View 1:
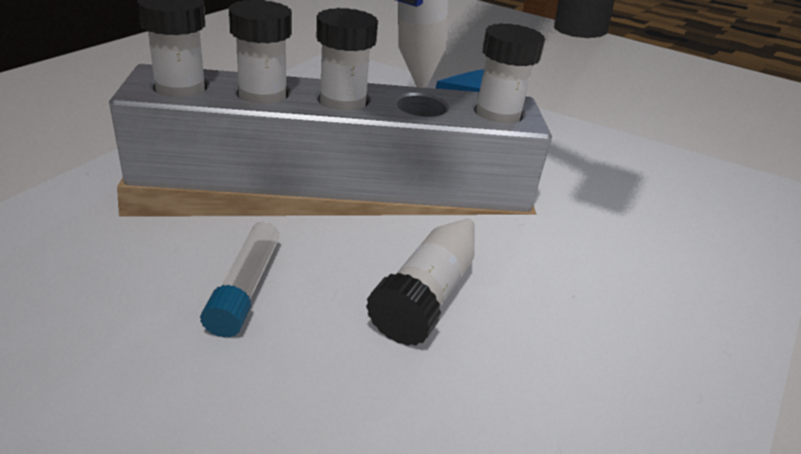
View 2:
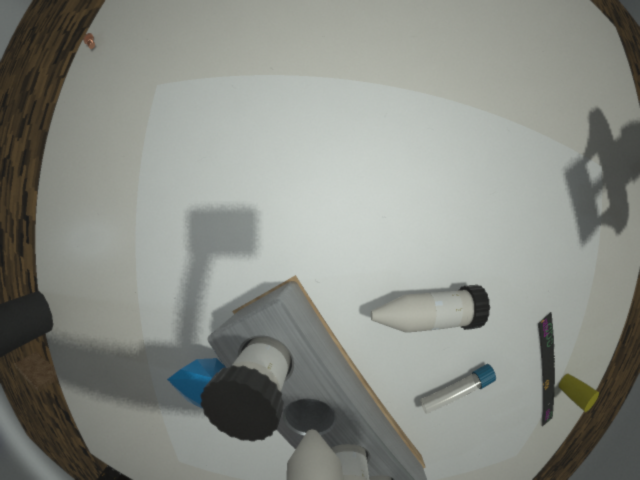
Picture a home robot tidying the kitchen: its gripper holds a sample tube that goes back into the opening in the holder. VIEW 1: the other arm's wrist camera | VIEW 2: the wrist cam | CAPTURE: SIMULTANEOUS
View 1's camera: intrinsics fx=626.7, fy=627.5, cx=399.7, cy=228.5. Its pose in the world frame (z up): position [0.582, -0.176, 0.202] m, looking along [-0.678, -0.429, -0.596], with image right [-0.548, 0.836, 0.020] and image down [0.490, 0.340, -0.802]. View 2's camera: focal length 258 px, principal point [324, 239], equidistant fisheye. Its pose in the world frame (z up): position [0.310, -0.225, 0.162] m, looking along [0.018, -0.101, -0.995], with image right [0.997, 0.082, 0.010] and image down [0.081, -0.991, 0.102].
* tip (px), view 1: [421, 85]
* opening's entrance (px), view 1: [421, 104]
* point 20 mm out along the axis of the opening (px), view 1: [426, 69]
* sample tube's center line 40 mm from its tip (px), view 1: [422, 10]
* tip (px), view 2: [312, 433]
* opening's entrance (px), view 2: [309, 418]
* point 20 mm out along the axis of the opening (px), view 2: [306, 443]
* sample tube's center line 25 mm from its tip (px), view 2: [314, 470]
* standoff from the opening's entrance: 11.7 mm
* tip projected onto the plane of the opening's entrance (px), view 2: [313, 419]
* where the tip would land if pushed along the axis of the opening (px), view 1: [418, 105]
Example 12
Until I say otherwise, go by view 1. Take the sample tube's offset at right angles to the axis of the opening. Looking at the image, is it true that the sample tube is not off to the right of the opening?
Yes
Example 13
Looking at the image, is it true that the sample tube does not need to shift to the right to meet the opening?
No
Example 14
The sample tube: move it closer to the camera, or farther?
Farther
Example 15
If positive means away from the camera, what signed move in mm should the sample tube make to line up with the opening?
+1.8 mm
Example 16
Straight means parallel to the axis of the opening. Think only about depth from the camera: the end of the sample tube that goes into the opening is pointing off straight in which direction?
Away from the camera
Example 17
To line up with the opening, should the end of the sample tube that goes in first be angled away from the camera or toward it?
toward
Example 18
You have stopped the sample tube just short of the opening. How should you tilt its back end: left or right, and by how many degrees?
Right, 6.2°
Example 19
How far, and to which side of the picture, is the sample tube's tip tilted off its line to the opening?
6.2° to the right
